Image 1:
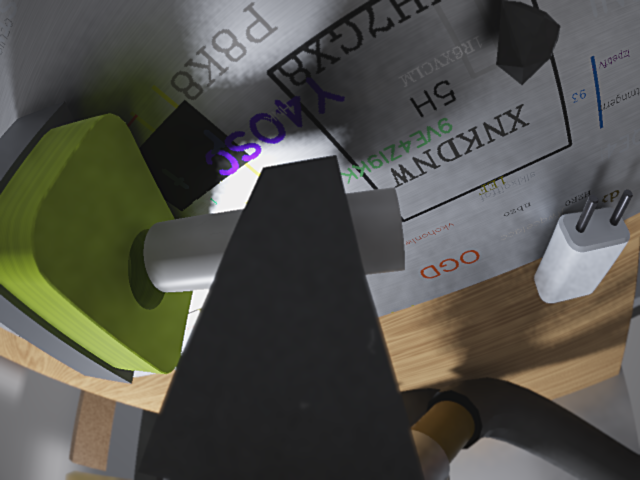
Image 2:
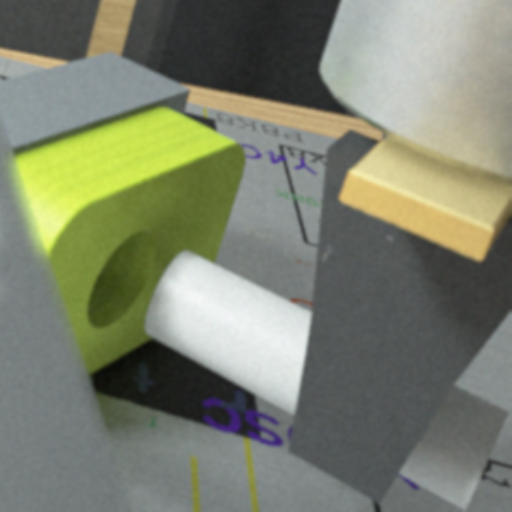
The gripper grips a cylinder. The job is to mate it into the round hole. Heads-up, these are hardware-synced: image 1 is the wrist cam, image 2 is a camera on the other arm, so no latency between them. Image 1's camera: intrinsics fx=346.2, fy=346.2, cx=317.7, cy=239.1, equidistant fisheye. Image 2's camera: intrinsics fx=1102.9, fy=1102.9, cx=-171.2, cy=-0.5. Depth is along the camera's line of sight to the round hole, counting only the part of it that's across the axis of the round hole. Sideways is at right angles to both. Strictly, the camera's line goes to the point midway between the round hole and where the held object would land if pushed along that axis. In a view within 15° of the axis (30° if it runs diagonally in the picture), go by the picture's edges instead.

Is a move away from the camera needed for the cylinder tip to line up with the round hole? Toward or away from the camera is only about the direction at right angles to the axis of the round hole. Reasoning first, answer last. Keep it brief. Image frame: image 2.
Image 2: leading end at (168, 292), round hole at (122, 279)
Image 1: leading end at (165, 257), round hole at (149, 269)
Let g be the gap along the axis, d the offset away from image 2's camera, and s the offset downward in image 2
s ≈ -3.1 mm
In image 2 it looks 9.9 mm out along the axis: 0.92 g + 0.39 d = 9.9
In image 1 it looks -3.7 mm across the axis (down is positive): -0.92 d - 0.4 s = -3.7
Solving: g = 8.5 mm, d = 5.4 mm
Final answer: No
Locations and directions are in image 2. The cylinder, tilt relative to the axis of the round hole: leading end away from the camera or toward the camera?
Toward
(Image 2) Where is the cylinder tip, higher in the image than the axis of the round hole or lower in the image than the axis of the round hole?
Higher
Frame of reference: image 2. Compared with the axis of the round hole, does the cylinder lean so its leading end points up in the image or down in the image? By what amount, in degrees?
4° down
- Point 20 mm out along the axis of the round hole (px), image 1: (206, 268)
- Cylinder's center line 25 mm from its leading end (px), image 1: (240, 247)
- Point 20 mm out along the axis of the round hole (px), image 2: (198, 327)
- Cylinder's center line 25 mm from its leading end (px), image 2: (274, 348)
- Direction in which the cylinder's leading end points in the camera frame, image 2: [-0.74, -0.33, 0.58]
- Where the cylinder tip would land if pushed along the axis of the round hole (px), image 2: (137, 273)
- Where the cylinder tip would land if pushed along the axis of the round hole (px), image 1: (141, 257)
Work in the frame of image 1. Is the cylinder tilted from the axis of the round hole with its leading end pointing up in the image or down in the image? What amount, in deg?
4° down
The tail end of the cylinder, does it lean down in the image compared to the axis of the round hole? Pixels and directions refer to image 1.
No
